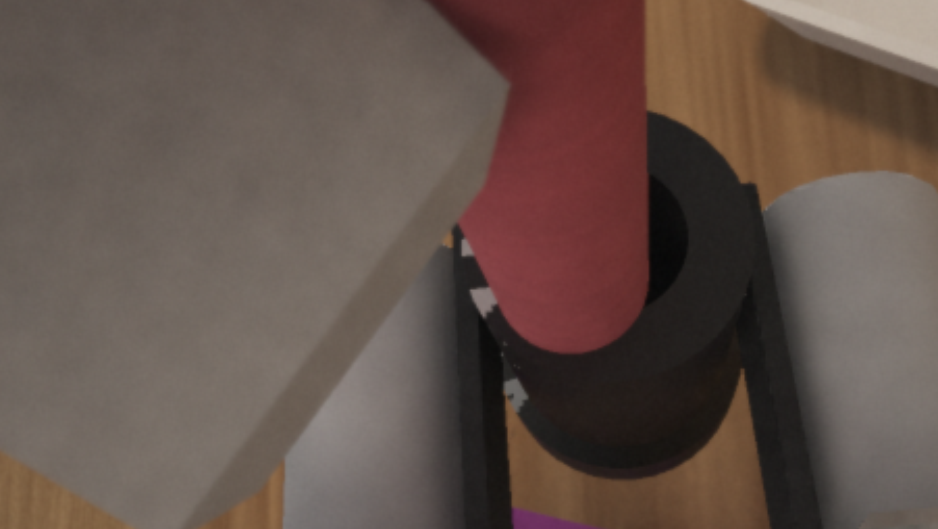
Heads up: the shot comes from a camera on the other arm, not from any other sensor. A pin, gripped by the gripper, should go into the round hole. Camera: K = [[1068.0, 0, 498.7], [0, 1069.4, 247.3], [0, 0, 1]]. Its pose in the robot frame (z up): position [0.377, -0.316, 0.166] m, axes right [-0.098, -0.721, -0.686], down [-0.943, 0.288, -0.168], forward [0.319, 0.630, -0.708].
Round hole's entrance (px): (605, 237)
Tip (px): (571, 278)
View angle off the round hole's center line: 19.5 deg
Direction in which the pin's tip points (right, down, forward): [0.13, 0.32, 0.94]
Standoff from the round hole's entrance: 0.2 mm
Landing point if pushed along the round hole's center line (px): (571, 279)
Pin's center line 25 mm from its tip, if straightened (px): (525, 84)

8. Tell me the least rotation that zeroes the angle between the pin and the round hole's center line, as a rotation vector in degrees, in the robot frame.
[0, 0, 0]

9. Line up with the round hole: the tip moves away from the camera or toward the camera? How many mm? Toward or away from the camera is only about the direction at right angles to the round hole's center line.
Away, 2.2 mm

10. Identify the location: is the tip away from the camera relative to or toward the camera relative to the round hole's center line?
Toward

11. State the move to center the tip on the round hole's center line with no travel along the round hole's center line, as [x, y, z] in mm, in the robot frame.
[2.3, -1.9, -1.4]

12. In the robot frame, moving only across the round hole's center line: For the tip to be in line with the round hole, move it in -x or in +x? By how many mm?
+x, 2.3 mm
